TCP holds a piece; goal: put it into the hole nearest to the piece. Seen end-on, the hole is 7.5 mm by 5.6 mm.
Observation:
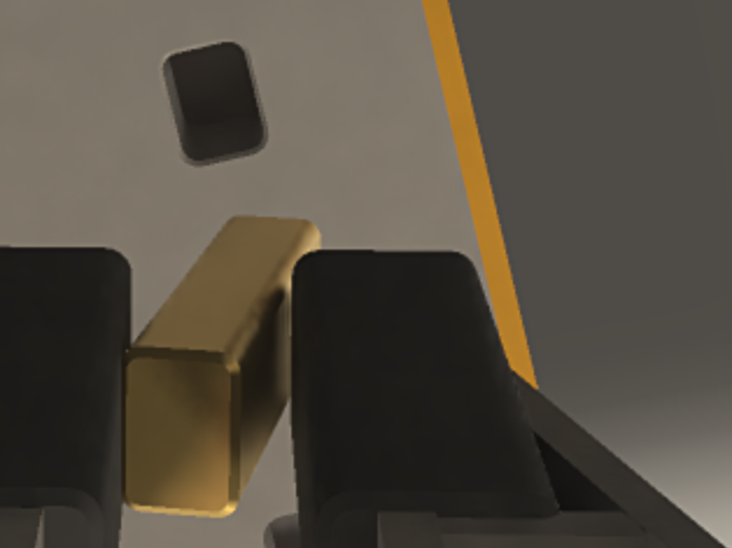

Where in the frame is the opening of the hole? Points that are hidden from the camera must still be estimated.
[213, 102]
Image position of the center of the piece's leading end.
[271, 282]
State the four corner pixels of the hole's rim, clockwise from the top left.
[158, 58], [241, 38], [267, 146], [185, 165]
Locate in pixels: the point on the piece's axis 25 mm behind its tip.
[180, 429]
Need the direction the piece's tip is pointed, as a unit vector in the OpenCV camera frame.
[0.19, -0.07, 0.98]
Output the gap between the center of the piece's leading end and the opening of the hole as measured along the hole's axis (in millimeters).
31 mm
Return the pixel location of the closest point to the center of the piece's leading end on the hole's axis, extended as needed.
[216, 259]
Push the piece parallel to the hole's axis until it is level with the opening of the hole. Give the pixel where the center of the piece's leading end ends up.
[258, 121]
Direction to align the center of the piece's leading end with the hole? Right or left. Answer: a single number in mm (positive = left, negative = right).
3
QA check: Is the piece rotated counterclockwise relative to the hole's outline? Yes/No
No
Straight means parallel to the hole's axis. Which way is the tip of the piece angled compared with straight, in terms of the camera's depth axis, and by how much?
Away from the camera, 6°
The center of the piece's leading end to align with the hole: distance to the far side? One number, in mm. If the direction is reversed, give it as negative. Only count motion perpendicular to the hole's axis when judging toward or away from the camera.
-1
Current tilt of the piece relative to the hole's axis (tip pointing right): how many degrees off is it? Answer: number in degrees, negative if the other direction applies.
10
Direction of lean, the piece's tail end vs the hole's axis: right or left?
left
